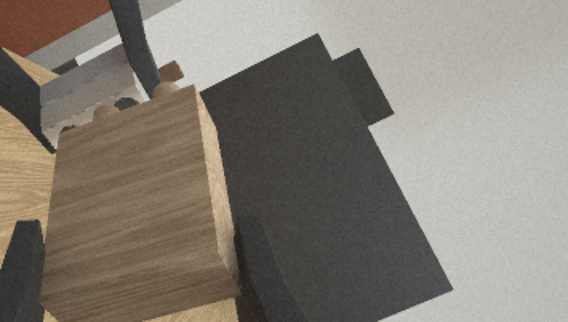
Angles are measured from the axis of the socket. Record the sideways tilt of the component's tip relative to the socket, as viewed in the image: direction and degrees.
Right, 8°
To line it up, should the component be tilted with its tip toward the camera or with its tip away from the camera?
Tilt it 2° with its tip away from the camera.
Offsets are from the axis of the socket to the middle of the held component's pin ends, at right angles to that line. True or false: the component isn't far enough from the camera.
True
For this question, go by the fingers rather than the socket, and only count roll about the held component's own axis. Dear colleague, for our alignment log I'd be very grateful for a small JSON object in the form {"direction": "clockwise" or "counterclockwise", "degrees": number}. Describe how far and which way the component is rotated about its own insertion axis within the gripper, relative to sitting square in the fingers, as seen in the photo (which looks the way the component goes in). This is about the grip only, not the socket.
{"direction": "counterclockwise", "degrees": 24}
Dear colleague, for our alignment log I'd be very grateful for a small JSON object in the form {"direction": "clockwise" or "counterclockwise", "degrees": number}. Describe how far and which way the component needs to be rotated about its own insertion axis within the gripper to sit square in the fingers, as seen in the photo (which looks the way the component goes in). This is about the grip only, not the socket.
{"direction": "clockwise", "degrees": 24}
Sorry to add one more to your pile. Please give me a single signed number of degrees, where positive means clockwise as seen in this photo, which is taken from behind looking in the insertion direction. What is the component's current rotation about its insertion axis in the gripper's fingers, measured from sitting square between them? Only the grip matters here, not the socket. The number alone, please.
-24
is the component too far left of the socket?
no
